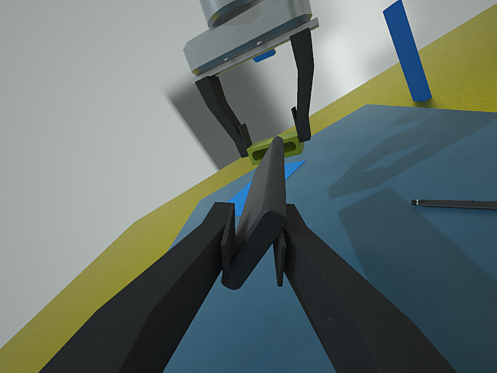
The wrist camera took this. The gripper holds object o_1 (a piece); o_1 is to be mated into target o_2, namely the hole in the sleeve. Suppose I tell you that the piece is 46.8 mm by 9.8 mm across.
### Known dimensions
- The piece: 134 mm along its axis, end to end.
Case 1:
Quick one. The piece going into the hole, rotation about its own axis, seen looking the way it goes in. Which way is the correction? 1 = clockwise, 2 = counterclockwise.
1
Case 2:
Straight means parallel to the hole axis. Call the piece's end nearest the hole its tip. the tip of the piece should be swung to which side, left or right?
right
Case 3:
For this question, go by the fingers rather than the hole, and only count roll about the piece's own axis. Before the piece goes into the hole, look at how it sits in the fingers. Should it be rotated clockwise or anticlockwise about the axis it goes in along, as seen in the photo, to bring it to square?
It should be rotated anticlockwise.
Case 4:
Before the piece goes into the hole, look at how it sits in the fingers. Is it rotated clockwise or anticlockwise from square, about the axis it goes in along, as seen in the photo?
It's rotated clockwise from square.
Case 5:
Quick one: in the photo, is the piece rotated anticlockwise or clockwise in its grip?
It's rotated clockwise in its grip.
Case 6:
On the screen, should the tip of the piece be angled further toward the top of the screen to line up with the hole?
Yes
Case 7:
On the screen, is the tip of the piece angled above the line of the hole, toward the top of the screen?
No
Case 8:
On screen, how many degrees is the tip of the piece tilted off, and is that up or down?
3°, down
